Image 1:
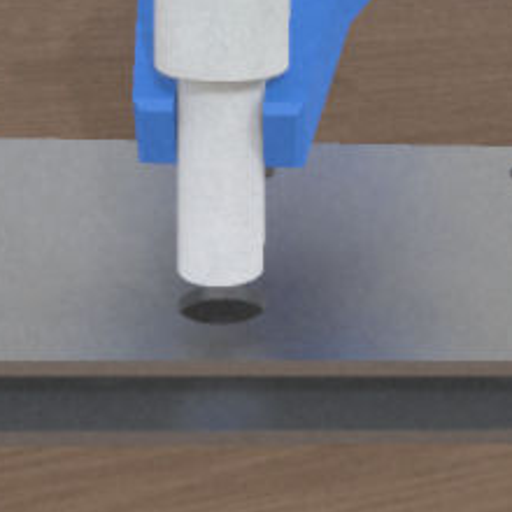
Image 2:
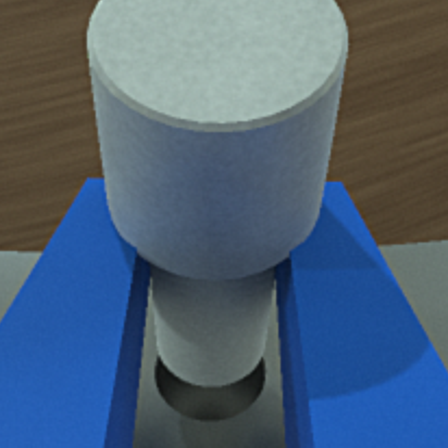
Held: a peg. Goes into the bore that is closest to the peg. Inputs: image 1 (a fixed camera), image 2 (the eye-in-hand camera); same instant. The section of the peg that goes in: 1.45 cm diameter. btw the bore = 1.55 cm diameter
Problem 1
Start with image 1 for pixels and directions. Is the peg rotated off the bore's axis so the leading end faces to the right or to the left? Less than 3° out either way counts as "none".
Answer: none
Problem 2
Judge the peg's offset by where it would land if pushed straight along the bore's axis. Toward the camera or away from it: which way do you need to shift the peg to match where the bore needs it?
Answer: Away
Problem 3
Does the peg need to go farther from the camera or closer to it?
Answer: Farther from the camera, by 1.8 mm.
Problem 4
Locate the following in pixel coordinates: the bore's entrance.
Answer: (221, 304)
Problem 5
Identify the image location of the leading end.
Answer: (220, 268)
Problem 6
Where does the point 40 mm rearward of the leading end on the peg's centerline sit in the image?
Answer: (222, 42)
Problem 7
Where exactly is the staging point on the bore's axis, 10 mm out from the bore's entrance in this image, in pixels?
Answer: (222, 250)
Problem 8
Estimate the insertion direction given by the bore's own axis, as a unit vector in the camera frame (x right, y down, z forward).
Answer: [-0.04, 0.97, 0.22]
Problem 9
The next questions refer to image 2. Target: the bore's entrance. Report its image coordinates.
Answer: (210, 371)
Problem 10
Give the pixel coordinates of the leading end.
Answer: (211, 338)
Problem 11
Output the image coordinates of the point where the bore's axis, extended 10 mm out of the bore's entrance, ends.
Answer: (210, 343)
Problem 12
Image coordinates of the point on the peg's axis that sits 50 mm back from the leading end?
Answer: (216, 101)
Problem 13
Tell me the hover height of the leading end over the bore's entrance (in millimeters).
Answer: 7.5 mm
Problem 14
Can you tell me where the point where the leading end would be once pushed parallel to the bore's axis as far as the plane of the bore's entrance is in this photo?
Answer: (210, 360)
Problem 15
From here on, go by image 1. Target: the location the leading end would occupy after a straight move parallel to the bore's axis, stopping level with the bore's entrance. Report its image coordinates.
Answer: (220, 308)
